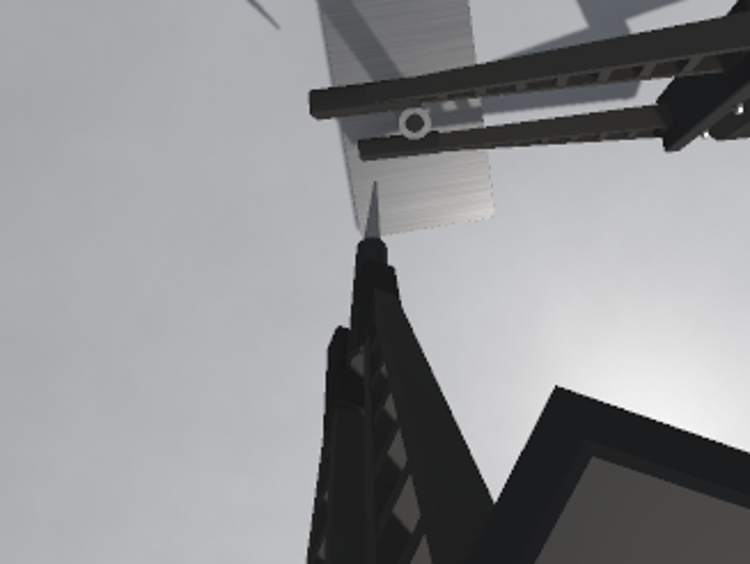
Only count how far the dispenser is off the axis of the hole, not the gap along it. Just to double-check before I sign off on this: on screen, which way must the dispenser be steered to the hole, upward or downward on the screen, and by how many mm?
Upward, 19.8 mm
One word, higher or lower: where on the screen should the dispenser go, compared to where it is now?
higher
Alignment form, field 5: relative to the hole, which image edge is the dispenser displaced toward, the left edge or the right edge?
Left edge
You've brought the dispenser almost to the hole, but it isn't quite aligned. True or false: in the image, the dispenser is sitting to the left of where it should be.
True
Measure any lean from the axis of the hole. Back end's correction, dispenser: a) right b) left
a
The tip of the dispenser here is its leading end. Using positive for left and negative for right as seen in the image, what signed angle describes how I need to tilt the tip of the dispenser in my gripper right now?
3°
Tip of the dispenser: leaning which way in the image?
Right
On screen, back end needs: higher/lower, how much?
Higher, 9°
